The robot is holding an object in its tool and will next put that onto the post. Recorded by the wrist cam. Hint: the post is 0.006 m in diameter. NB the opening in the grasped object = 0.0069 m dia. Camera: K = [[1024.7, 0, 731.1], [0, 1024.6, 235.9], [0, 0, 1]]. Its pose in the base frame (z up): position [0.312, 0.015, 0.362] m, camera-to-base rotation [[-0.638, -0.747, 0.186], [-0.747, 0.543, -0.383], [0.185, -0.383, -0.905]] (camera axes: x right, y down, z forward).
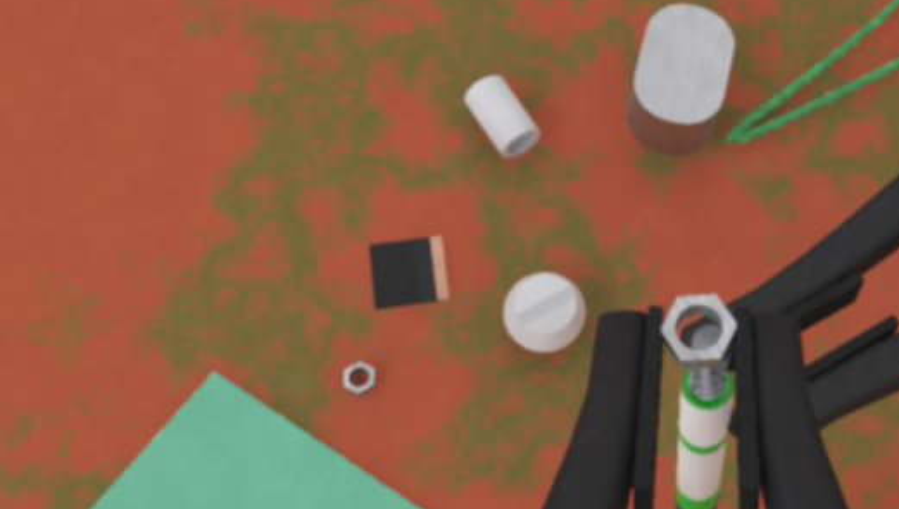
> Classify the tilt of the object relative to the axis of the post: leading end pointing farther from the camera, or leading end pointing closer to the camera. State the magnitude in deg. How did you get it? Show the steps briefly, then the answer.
Leading end at [698, 337]
10 mm back along its center line: [699, 317]
If it were straight, that would be at [701, 306]
The difference has a component of 10.7 px closer to the camera
At about 6.37 px/mm, that's 10.7 / 6.37 = 1.7 mm
Its tail end leans asin(1.7 / 10) = 10° that way, so its leading end points farther from the camera
=> 10° farther

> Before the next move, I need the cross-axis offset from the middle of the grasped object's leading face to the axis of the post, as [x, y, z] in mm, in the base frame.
[-1.4, -1.3, 0.3]

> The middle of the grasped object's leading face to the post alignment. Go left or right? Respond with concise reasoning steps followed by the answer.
Leading end at [698, 337], post at [711, 341]
Gap along the axis ≈ 1.0 mm
Pushed straight on, it lands at [698, 340]
Its miss has a component of 12.9 px left
Scale that way ≈ 6.7 px/mm
Offset = 12.9 / 6.7 = 1.9 mm
=> Right

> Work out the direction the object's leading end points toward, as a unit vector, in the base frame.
[-0.08, -0.13, -0.99]

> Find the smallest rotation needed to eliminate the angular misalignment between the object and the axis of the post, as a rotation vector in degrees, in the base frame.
[7, 6, -1]

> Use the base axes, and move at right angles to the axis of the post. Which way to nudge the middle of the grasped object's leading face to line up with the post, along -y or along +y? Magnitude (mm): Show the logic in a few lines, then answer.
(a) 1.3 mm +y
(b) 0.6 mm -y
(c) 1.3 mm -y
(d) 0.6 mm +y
Move right ≈ 1.9 mm, along [-0.69, -0.71, 0.14]
Move farther from the camera ≈ -0.1 mm, along [0.69, -0.71, -0.14]
y: 1.9 × -0.71 + -0.1 × -0.71 = -1.3 mm
=> c

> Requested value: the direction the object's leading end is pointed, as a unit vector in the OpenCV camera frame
[-0.03, 0.37, 0.93]
